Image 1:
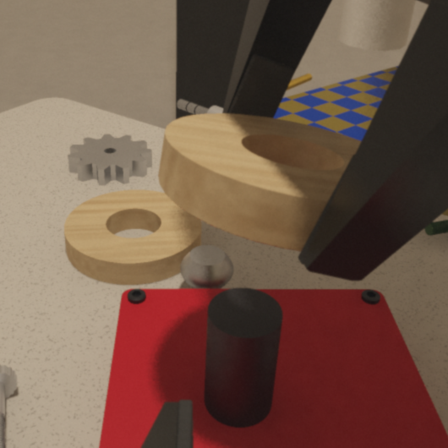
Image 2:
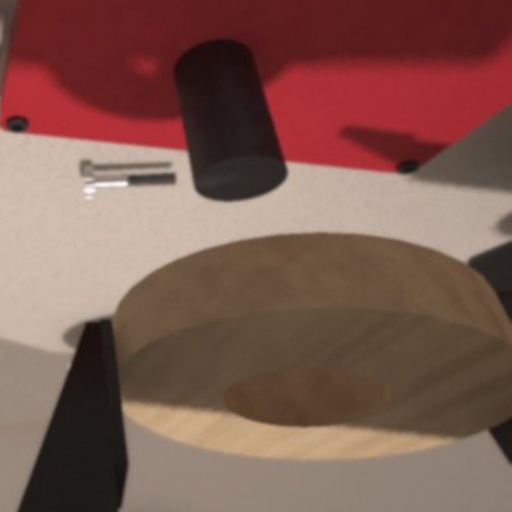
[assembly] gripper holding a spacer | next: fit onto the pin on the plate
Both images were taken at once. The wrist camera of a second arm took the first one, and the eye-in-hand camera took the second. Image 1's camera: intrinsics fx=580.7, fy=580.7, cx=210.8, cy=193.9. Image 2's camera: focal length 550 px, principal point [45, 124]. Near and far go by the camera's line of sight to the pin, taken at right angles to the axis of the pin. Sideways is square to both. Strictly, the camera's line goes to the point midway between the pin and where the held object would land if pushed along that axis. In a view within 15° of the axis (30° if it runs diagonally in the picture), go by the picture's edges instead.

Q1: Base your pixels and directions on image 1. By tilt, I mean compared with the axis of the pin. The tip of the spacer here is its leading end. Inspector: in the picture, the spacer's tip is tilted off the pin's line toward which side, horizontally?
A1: Left

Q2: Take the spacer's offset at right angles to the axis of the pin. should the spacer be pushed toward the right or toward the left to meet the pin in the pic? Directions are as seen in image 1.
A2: toward the left

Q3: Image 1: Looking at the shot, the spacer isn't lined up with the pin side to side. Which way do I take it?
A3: Left

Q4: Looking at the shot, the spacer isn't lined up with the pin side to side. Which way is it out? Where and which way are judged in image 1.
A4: Right

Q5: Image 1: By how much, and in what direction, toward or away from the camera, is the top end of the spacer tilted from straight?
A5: 9° away from the camera

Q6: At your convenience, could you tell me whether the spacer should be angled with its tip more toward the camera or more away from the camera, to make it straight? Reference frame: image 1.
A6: Away

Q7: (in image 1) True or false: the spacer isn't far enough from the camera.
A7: False
